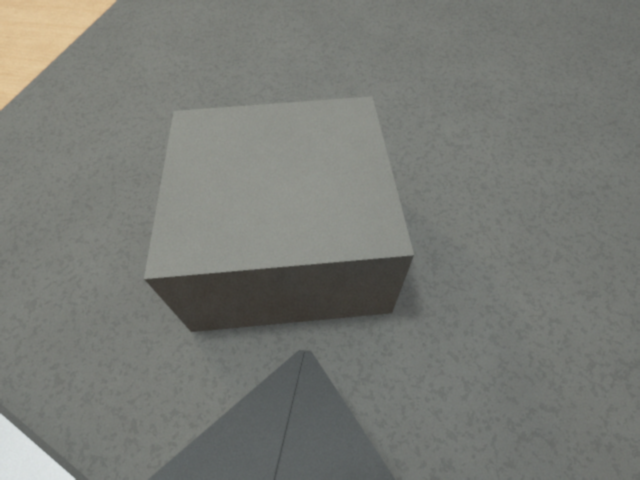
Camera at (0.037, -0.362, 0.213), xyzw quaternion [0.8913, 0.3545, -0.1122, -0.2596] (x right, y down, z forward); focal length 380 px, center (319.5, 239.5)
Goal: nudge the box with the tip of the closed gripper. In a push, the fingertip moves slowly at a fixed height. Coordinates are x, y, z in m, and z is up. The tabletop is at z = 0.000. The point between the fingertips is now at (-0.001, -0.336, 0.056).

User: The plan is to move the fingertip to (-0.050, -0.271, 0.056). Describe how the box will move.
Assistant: It slides, and turns counterclockwise by about 20° (seen from above).
